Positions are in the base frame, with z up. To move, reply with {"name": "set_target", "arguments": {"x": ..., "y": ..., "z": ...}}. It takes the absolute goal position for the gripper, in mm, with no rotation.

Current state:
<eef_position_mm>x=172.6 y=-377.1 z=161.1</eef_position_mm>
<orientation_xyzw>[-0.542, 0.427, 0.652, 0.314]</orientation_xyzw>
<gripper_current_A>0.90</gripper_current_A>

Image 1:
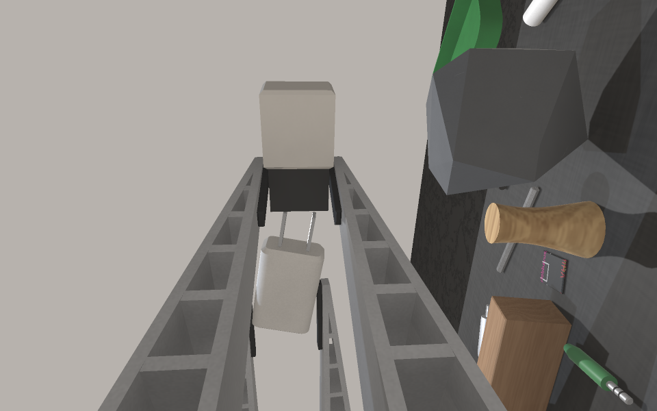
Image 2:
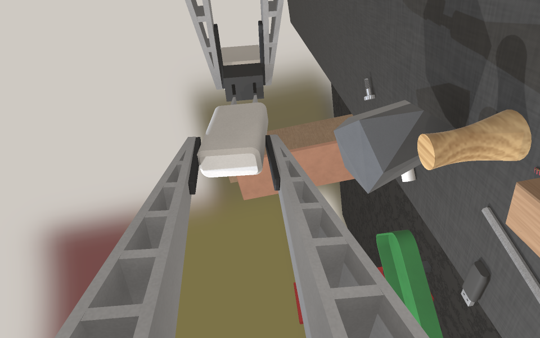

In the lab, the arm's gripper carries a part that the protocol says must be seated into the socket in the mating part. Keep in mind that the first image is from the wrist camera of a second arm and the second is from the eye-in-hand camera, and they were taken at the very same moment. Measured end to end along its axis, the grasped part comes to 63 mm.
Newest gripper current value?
0.90 A
